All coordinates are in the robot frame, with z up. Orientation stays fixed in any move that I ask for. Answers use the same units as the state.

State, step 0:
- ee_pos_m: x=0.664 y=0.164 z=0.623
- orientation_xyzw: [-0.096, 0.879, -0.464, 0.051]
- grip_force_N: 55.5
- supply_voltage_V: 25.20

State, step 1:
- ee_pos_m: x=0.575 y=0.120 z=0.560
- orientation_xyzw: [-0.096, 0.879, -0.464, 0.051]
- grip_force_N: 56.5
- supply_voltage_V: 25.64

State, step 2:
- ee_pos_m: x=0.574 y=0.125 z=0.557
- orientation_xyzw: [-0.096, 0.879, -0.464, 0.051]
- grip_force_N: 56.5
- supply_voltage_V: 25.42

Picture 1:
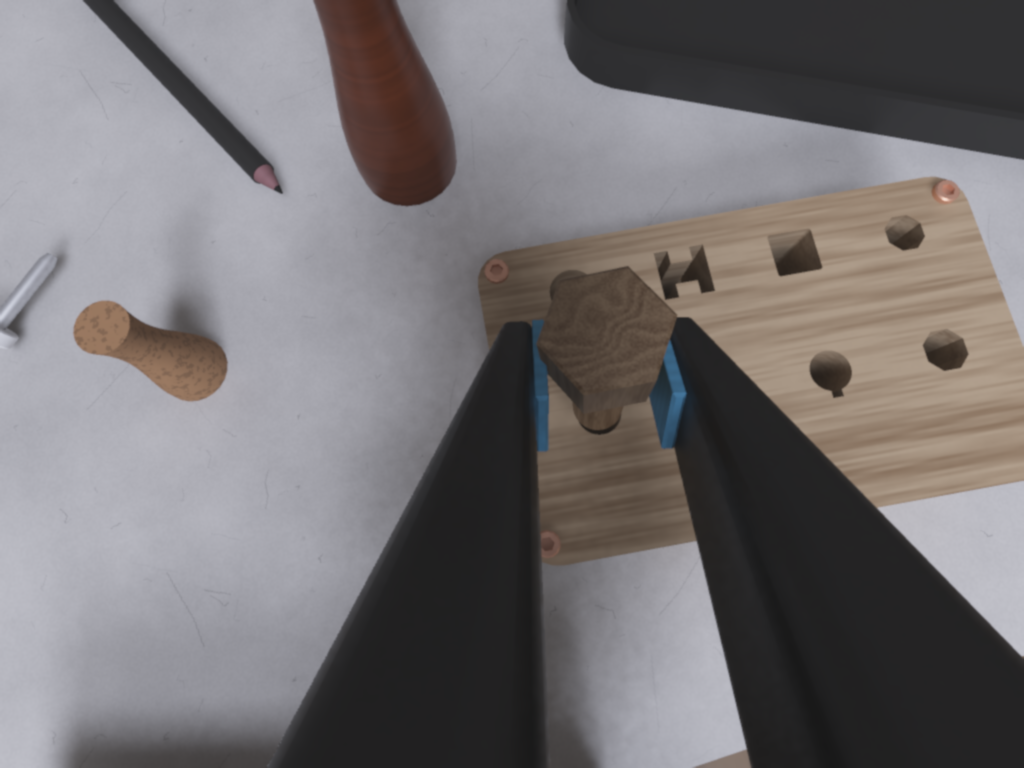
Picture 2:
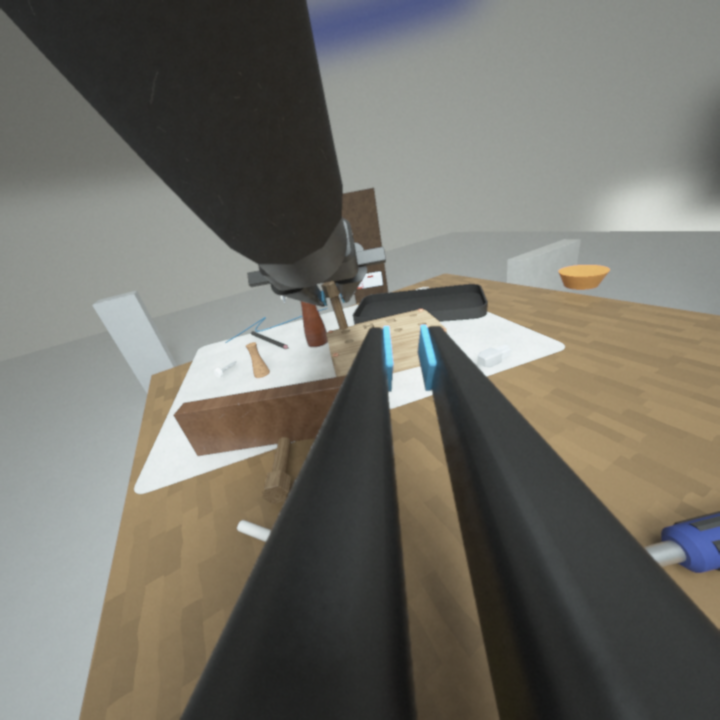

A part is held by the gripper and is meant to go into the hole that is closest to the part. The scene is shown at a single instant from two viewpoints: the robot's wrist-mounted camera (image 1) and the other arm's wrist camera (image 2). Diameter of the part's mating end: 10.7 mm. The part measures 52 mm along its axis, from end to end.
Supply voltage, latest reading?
25.42 V

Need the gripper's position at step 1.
x=0.575 y=0.120 z=0.560
